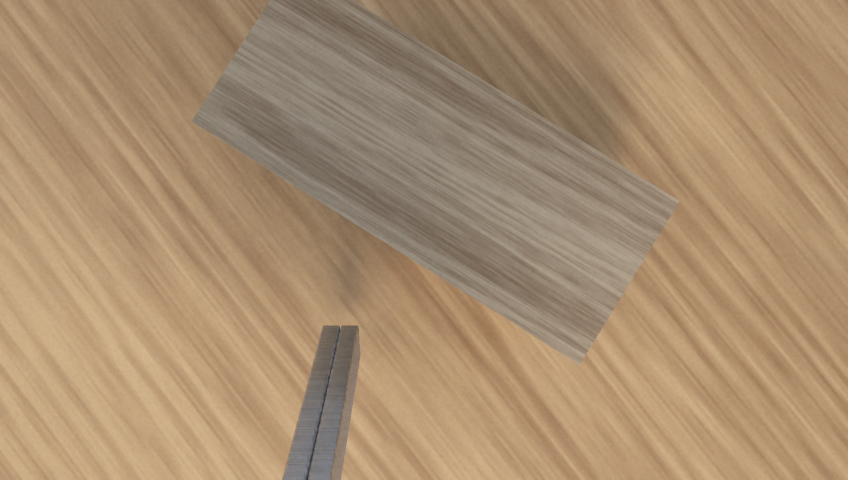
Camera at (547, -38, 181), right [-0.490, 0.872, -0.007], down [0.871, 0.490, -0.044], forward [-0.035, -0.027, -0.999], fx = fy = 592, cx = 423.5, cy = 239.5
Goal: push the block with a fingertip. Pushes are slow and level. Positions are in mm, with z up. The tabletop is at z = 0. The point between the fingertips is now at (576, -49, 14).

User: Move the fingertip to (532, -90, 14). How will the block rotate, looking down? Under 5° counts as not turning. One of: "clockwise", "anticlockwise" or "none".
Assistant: clockwise

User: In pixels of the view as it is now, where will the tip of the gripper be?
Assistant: (294, 132)

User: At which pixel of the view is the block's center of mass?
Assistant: (433, 176)

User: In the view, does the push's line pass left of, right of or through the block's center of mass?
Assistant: Left of it
